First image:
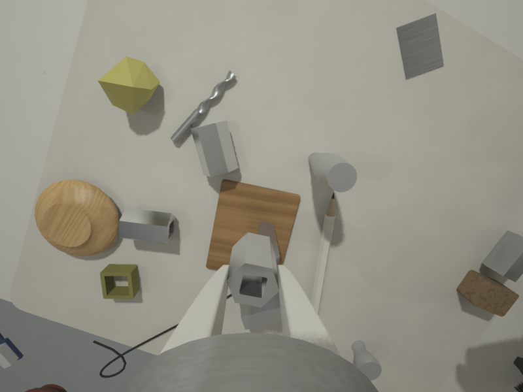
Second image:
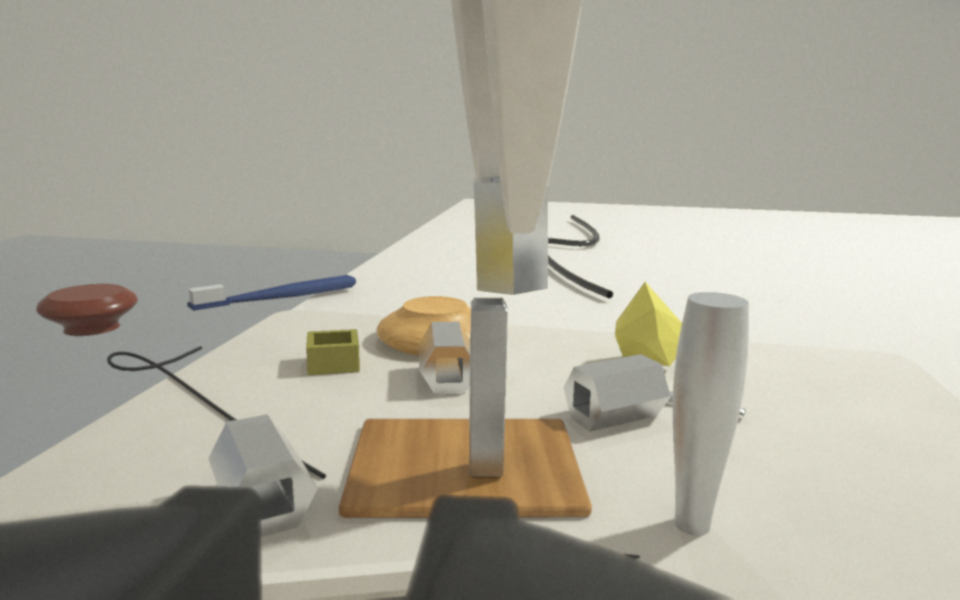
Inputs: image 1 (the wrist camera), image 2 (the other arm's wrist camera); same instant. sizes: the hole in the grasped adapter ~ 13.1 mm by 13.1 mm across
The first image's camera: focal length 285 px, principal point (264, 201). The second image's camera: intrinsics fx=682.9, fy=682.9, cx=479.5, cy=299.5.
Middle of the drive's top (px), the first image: (269, 264)
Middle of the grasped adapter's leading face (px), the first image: (254, 251)
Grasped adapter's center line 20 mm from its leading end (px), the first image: (253, 267)
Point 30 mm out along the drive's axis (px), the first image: (271, 289)
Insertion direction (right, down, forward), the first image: [-0.04, -0.28, 0.96]
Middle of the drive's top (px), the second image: (489, 301)
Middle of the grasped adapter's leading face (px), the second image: (511, 285)
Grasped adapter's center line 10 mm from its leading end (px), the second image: (510, 258)
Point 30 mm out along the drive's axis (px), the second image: (490, 215)
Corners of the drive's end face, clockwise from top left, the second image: (473, 297), (503, 297), (505, 305), (474, 305)
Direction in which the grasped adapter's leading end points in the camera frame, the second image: [0.03, 0.96, 0.27]
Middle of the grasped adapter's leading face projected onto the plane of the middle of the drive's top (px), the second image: (510, 292)
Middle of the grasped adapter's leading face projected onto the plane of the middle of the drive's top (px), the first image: (254, 249)
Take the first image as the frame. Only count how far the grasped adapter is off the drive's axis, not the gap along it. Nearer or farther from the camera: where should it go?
farther
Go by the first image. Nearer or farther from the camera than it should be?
nearer
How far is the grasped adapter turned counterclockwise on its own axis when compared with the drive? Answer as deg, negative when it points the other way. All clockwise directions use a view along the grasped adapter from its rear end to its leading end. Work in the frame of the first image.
-1
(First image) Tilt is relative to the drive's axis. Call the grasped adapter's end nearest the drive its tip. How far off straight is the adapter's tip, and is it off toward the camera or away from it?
2°, toward the camera
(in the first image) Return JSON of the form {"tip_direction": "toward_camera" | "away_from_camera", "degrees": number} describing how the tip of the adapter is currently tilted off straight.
{"tip_direction": "toward_camera", "degrees": 2}
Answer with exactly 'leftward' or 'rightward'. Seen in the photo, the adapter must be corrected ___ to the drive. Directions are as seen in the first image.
rightward
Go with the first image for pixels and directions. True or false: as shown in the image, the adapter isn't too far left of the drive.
False
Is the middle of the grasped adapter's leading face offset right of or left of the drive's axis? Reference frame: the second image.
Right
